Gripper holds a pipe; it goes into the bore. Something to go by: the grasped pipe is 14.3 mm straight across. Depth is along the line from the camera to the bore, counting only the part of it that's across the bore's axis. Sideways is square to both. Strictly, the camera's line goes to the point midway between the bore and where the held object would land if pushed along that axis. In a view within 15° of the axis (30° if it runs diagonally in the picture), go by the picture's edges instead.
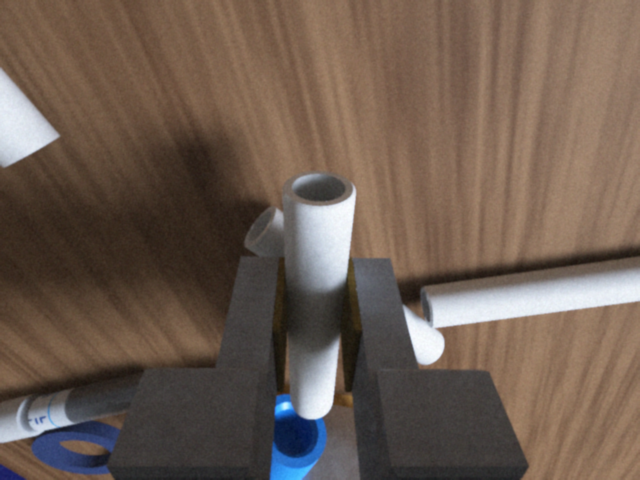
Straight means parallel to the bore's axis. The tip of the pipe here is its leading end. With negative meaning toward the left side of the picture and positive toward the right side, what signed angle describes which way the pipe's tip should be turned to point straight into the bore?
-15°

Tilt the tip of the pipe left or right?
Left

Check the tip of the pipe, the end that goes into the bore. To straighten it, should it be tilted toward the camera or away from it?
Toward the camera

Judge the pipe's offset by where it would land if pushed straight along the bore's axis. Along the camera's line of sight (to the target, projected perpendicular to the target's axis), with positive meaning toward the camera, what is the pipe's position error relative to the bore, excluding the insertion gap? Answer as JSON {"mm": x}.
{"mm": -4.6}

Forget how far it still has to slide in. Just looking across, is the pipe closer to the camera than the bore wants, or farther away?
farther away
